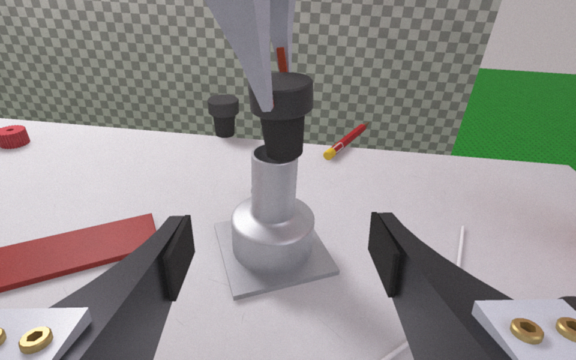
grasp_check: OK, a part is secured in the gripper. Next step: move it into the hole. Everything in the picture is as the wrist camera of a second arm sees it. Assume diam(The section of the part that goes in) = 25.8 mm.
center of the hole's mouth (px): (274, 153)
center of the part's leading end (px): (284, 151)
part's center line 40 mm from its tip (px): (280, 88)
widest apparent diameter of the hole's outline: 42 px
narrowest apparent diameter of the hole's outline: 20 px
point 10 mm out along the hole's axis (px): (275, 138)
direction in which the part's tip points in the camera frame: [0.05, 0.85, 0.53]
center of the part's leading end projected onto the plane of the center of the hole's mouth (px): (284, 153)

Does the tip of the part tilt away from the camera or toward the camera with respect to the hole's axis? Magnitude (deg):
0 degrees

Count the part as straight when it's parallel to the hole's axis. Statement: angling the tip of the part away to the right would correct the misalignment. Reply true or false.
false

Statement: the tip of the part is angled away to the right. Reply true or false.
true
